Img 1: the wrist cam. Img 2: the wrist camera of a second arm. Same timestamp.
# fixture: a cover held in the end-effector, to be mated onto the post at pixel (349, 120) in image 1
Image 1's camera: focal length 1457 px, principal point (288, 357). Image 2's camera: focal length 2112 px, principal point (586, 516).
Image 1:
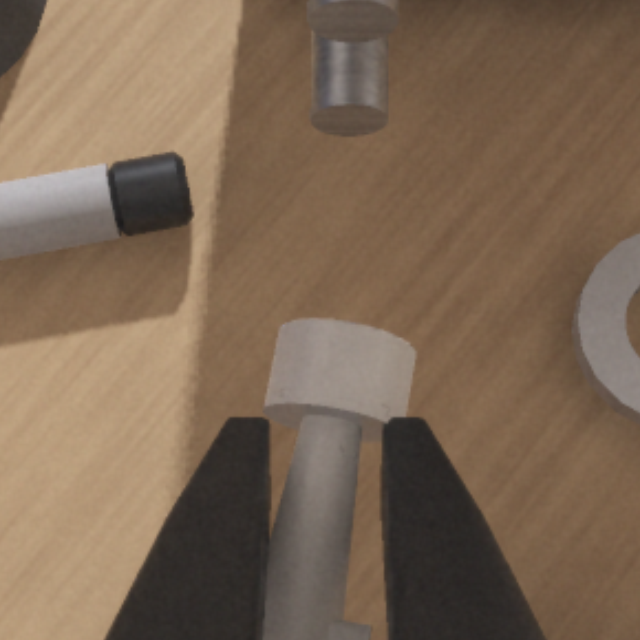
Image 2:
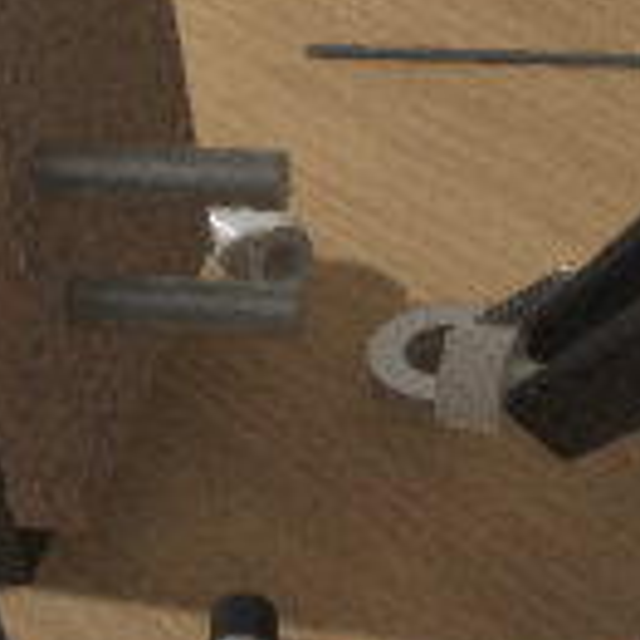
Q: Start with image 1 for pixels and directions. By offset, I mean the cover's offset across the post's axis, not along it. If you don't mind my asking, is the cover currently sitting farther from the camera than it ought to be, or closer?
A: farther
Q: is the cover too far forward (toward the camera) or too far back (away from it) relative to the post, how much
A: too far back, 9.2 mm
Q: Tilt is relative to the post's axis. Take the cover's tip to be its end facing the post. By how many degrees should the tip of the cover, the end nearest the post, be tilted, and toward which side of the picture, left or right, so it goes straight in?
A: 10° to the left
